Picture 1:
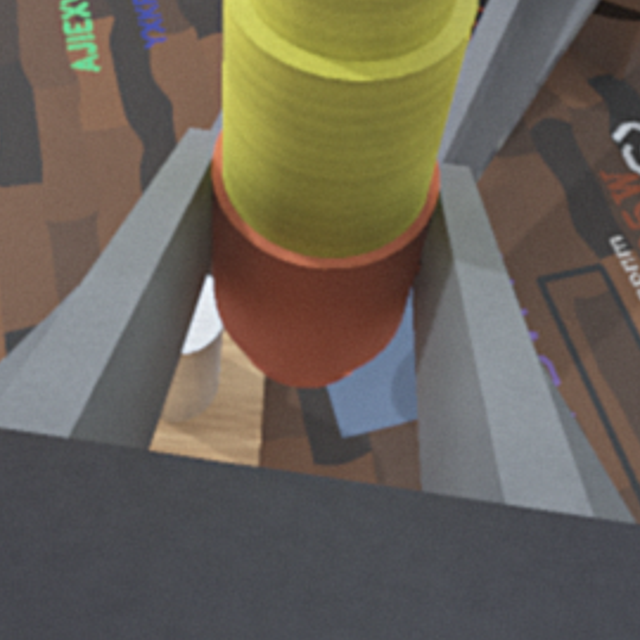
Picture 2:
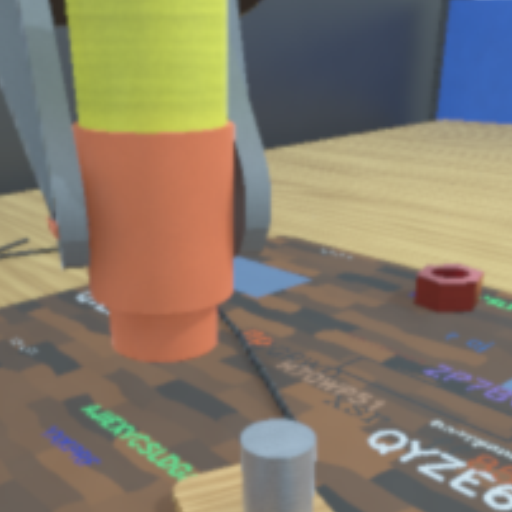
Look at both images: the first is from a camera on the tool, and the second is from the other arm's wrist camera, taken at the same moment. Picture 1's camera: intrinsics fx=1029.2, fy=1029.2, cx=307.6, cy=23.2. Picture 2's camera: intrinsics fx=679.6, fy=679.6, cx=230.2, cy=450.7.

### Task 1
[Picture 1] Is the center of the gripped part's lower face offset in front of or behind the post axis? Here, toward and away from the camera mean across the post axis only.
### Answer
in front
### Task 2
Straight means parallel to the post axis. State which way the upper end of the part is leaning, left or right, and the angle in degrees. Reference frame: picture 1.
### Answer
Left, 2 degrees
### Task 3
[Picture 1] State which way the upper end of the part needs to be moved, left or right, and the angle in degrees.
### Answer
Right, 2 degrees
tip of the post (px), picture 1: (178, 309)
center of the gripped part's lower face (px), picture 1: (305, 320)
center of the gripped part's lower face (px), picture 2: (164, 342)
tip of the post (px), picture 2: (277, 437)
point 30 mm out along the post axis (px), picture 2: (278, 301)
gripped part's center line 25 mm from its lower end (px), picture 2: (158, 211)
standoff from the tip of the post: 21 mm
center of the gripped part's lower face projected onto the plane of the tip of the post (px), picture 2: (173, 434)
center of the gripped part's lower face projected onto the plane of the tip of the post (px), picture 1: (292, 380)
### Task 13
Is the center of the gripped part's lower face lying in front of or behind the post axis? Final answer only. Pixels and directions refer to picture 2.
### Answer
behind
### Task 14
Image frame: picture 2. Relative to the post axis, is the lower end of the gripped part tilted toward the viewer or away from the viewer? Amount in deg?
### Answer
1° toward
